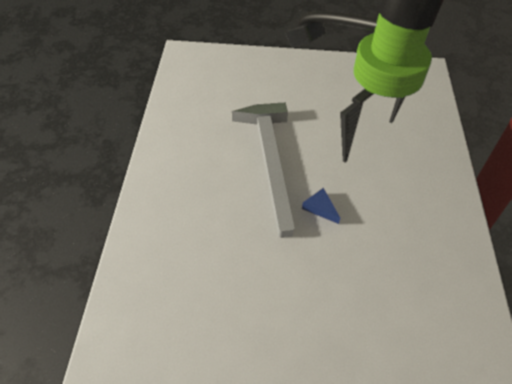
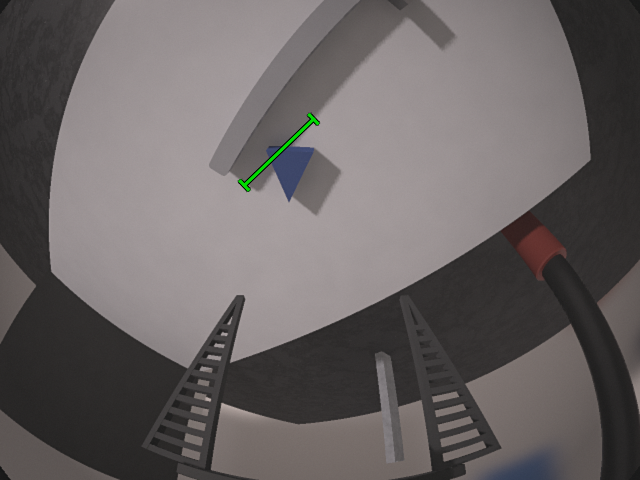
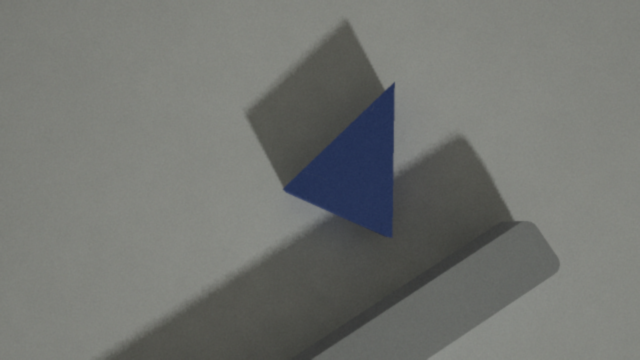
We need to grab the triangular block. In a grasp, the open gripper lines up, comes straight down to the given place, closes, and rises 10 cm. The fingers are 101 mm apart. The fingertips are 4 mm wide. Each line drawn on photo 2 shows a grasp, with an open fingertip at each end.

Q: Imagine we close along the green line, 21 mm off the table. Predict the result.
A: The fingers miss it, and close on air.
